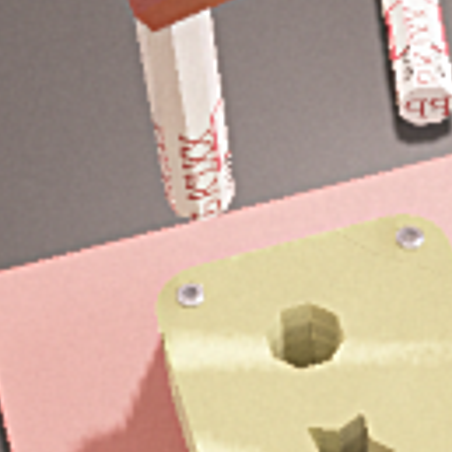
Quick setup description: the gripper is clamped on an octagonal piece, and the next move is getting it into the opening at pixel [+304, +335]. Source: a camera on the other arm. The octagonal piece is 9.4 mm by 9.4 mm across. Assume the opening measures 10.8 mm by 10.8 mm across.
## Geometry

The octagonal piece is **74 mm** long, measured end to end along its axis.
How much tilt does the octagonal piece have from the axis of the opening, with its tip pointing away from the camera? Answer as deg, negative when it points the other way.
0
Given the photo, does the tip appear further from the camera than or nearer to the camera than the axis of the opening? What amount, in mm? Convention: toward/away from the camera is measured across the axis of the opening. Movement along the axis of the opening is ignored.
27.8 mm further
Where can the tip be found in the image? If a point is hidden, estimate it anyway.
(200, 194)
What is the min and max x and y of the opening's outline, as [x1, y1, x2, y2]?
[265, 304, 344, 367]
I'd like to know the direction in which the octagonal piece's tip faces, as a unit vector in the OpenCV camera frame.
[0.05, 0.59, 0.80]
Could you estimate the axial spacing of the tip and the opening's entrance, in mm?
0.8
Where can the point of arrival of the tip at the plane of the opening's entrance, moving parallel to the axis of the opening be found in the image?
(200, 198)
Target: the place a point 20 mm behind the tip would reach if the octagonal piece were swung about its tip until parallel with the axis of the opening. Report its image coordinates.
(186, 105)
